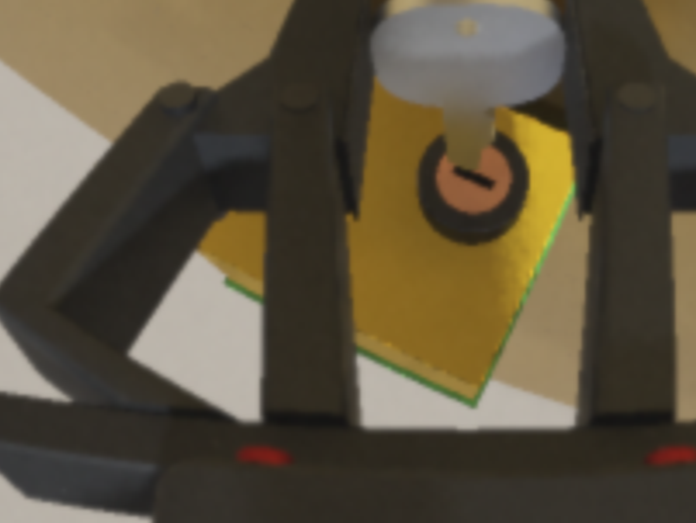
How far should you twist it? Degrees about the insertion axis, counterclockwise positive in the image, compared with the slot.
-25

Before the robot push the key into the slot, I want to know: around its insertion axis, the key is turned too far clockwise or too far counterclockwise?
Too far counterclockwise

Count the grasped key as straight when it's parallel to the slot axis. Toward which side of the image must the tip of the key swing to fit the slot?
Left

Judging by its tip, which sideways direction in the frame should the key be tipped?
Left

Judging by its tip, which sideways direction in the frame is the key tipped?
Right

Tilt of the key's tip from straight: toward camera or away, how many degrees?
Toward, 7°

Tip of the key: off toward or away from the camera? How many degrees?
Toward, 7°

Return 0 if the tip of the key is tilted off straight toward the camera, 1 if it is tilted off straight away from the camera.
0

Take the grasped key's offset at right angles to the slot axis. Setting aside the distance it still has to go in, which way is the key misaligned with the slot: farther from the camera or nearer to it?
Nearer

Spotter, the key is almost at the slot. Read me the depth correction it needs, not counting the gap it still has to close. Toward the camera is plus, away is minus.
-2.0 mm
